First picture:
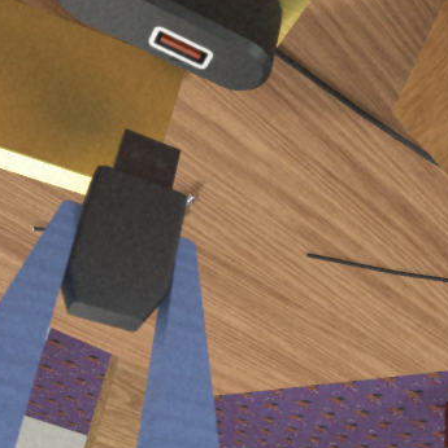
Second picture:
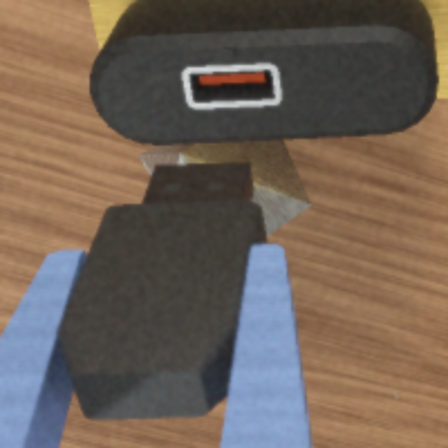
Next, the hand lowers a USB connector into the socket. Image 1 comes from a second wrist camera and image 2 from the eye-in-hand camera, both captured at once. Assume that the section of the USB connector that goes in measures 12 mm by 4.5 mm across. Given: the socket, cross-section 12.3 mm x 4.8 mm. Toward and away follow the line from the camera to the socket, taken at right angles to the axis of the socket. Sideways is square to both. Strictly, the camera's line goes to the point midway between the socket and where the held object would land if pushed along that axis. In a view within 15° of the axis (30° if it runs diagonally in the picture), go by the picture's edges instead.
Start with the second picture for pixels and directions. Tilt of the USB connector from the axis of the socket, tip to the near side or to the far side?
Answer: near side
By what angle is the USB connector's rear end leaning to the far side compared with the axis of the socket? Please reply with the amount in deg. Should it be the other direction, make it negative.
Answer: +5
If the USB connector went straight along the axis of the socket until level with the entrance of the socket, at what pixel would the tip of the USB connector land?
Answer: [232, 86]
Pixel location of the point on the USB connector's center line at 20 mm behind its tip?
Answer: [177, 273]
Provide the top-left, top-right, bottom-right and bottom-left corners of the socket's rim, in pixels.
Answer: [188, 73], [271, 69], [275, 99], [193, 103]
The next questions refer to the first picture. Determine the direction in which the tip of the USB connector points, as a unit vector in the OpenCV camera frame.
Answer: [0.08, -0.84, 0.54]
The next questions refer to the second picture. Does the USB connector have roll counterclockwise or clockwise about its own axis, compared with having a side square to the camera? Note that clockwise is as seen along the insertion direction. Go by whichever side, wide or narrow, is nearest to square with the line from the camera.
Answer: counterclockwise
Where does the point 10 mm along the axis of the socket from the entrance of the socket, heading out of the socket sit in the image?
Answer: [223, 115]
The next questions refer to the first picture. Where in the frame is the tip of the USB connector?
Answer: [150, 144]
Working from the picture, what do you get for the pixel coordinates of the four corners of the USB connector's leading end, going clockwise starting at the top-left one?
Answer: [125, 127], [181, 149], [174, 160], [119, 140]
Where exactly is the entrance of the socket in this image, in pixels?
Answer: [181, 48]
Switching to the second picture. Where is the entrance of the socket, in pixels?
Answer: [232, 86]
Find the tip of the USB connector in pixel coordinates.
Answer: [205, 177]
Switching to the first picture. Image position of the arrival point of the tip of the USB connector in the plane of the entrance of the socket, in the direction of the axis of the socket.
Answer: [181, 48]
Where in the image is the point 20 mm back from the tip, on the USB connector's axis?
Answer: [130, 223]
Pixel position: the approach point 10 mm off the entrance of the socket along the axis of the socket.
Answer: [171, 80]
